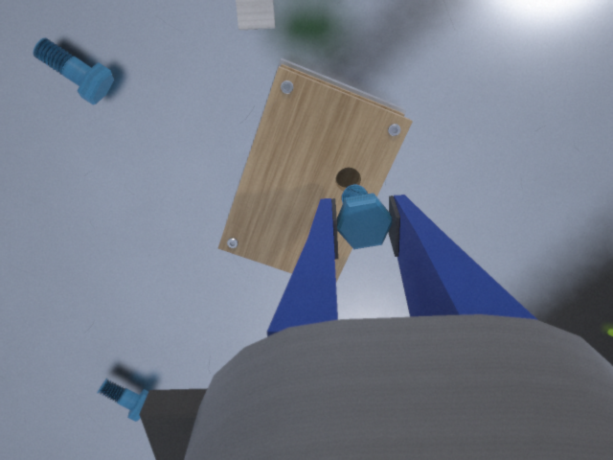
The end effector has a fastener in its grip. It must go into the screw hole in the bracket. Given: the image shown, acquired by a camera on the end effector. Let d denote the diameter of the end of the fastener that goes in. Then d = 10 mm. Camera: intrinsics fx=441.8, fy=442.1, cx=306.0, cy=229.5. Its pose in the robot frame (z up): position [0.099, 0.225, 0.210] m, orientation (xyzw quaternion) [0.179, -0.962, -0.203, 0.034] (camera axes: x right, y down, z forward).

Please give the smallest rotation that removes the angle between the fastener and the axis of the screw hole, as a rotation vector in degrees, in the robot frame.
[-2, 0, 0]
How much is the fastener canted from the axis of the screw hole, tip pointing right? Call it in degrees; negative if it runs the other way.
-2
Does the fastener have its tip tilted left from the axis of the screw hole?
Yes
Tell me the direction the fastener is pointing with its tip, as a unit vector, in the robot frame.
[0.00, 0.04, -1.00]
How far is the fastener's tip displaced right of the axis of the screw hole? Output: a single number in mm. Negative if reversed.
0.7
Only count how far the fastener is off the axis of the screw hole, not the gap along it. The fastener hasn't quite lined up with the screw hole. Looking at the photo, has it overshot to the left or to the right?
It has overshot to the right.
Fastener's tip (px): (354, 196)
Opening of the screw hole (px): (348, 179)
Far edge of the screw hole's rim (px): (351, 191)
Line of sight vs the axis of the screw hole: 18°
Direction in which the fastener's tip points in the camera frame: [-0.01, -0.37, 0.93]
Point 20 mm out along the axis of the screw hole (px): (352, 195)
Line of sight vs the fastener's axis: 19°
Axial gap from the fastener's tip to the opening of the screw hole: 22.6 mm
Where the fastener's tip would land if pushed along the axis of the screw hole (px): (349, 178)
